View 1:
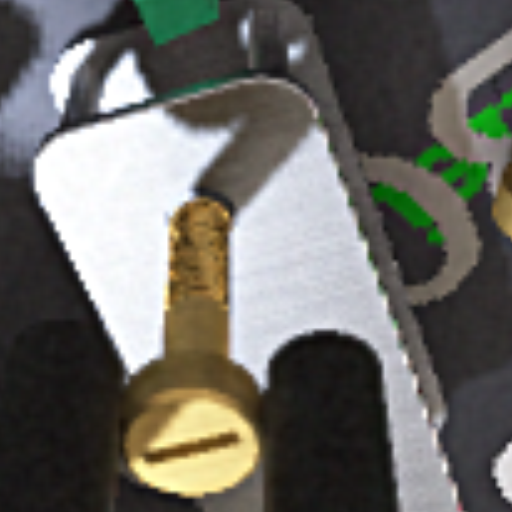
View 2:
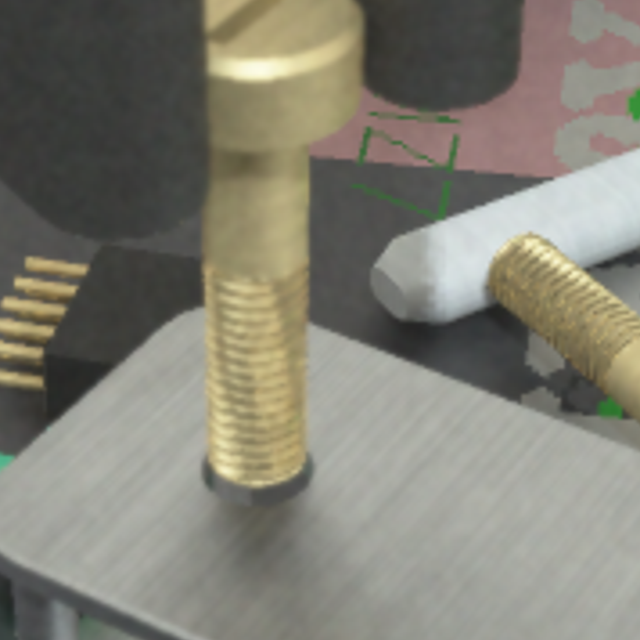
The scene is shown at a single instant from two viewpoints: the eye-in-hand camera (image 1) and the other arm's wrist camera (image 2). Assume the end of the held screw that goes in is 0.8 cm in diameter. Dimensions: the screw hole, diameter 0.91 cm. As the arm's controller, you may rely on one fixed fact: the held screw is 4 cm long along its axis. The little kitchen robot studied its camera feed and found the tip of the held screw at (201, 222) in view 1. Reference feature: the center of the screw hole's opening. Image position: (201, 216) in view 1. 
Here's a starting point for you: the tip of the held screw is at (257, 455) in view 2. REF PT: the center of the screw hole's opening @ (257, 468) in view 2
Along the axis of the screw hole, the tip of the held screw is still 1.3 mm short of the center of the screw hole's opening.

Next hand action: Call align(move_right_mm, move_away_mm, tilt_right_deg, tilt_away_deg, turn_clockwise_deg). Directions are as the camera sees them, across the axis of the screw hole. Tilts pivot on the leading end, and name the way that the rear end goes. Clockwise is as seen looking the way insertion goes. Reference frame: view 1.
align(0.0, 0.0, 0, 0, 0)
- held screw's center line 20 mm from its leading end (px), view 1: (196, 322)
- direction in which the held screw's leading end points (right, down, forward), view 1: [0.01, -0.57, 0.82]
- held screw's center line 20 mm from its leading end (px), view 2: (255, 249)
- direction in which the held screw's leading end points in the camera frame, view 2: [-0.02, 0.79, 0.61]
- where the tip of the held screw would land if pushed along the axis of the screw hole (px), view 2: (257, 468)
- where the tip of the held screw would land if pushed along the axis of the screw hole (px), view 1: (201, 216)
